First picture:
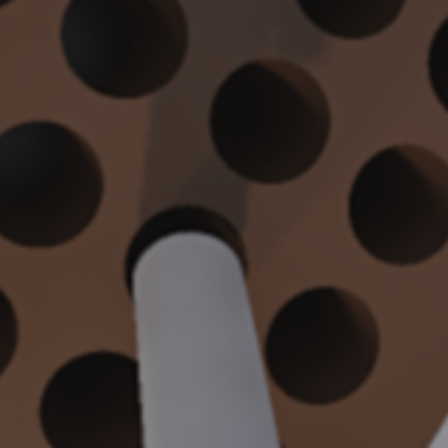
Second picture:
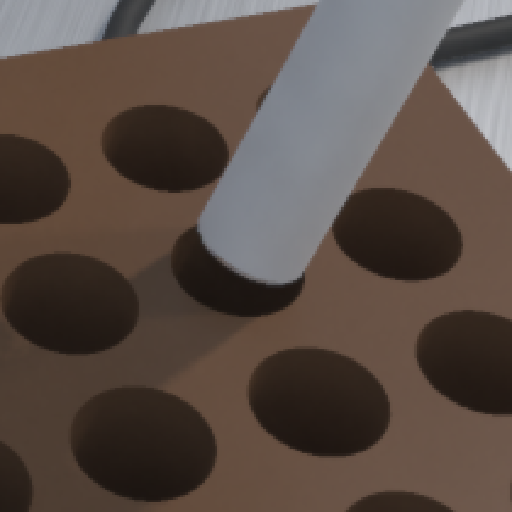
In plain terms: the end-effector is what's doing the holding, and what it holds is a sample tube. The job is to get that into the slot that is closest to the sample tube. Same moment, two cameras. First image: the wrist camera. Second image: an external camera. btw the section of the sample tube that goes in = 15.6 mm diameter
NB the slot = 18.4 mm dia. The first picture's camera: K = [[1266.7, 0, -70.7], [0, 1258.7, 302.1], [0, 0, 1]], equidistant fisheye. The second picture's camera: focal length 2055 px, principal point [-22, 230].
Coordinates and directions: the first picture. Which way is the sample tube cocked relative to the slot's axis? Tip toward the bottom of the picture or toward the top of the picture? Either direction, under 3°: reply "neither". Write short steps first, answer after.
Tip at [187, 277]
30 mm back along its center line: [205, 399]
If it were straight, that would be at [236, 321]
The difference has a component of 81.3 px toward the bottom of the picture
At about 7.99 px/mm, that's 81.3 / 7.99 = 10.2 mm
Its rear end leans asin(10.2 / 30) = 20° that way, so its tip points toward the top of the picture
=> Up

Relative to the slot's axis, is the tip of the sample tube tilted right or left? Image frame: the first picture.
Right

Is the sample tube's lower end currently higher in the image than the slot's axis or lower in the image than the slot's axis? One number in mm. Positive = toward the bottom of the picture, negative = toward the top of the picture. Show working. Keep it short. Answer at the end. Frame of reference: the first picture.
Tip at [187, 277], slot at [186, 267]
Gap along the axis ≈ 2.6 mm
Pushed straight in, it lands at [183, 274]
Its miss has a component of 7.2 px toward the bottom of the picture
Scale that way ≈ 6.79 px/mm
Offset = 7.2 / 6.79 = 1.1 mm
=> 1.1
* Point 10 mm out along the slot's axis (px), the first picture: [200, 279]
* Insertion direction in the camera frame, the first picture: [0.00, -0.19, 0.98]
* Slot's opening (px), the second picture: [237, 266]
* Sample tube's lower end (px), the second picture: [247, 250]
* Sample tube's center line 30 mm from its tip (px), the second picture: [352, 68]
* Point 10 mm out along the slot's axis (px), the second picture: [250, 214]
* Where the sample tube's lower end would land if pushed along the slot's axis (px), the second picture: [244, 264]

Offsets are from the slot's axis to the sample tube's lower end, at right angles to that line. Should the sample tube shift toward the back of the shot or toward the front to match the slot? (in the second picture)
Toward the front
